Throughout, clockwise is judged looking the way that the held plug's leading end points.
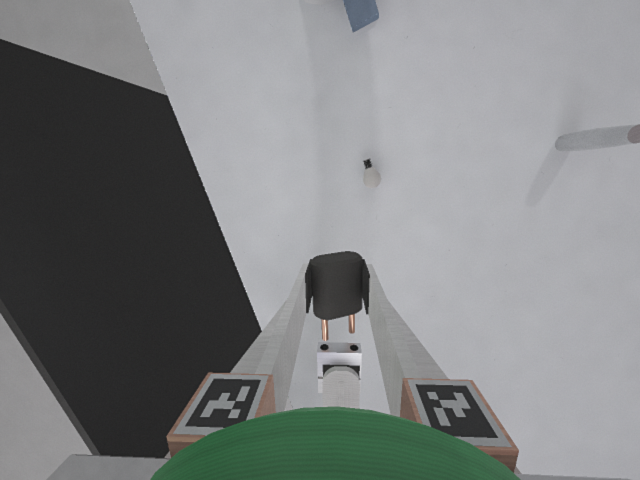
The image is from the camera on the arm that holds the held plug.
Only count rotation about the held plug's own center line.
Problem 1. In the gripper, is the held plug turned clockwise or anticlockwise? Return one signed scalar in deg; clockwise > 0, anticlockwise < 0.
-22
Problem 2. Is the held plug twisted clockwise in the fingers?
No
